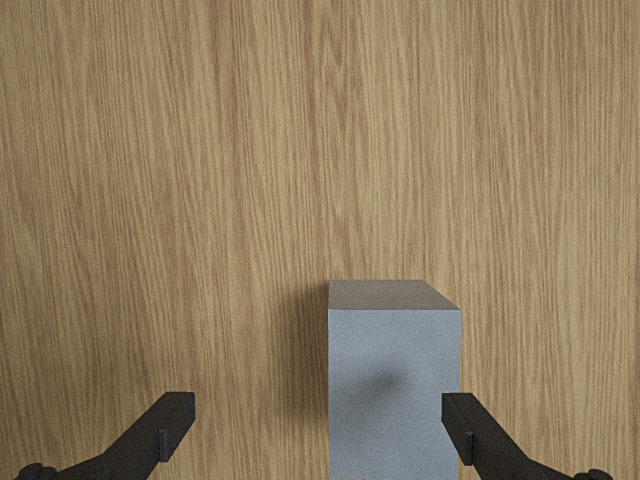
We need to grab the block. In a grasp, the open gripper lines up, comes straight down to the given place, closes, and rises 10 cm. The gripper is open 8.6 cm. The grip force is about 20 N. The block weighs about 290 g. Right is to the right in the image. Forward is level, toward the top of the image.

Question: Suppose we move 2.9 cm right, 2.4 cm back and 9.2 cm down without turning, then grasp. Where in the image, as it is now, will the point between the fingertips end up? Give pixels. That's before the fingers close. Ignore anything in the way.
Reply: (371, 365)

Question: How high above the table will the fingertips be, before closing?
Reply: 1.4 cm

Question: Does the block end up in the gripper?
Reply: Yes.

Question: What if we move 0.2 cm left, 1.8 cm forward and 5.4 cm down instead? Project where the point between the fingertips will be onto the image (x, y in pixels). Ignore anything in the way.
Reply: (317, 313)

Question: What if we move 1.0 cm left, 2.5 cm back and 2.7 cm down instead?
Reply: (295, 428)
